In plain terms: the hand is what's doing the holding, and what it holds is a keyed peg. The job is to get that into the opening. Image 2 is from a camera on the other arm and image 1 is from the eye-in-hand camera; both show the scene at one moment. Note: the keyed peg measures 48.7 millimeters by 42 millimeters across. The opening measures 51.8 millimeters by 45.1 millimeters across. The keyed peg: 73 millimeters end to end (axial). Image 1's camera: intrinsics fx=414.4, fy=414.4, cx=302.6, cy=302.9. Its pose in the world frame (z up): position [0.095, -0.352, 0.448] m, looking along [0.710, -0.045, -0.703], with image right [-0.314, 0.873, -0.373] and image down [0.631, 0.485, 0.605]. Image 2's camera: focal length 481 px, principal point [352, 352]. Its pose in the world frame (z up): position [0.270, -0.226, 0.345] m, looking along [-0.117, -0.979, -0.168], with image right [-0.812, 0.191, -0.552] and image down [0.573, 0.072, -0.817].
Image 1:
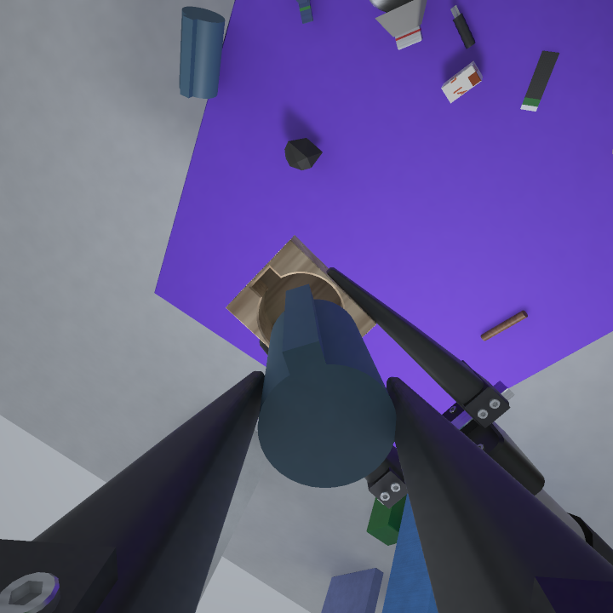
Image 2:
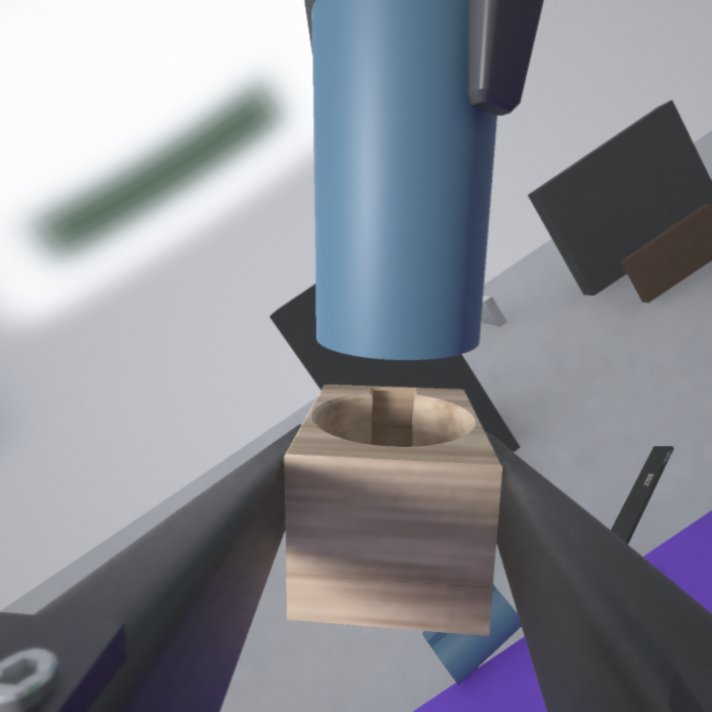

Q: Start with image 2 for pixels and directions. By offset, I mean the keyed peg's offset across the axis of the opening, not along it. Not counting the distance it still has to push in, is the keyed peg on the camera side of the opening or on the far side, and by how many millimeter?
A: On the camera side, 10 mm.
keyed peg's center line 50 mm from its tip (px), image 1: [322, 392]

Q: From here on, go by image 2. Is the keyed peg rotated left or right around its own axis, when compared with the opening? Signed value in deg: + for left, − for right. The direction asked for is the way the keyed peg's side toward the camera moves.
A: 29

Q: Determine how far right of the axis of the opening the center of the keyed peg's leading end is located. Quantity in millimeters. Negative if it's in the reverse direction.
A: 1
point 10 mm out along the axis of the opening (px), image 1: [300, 320]
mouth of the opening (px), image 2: [392, 415]
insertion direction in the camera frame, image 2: [-0.01, 0.98, 0.20]
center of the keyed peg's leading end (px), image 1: [314, 342]
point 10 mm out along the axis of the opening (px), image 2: [393, 382]
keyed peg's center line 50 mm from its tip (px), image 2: [403, 129]
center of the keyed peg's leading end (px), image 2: [396, 337]
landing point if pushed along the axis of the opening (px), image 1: [314, 327]
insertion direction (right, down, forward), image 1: [0.03, -0.22, 0.98]
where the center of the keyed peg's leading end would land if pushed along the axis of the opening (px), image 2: [394, 426]
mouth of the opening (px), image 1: [301, 316]

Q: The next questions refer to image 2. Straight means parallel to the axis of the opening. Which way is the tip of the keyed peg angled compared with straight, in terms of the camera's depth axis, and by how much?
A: Away from the camera, 4°

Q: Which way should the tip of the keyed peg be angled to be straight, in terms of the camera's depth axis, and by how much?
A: Toward the camera, 4°
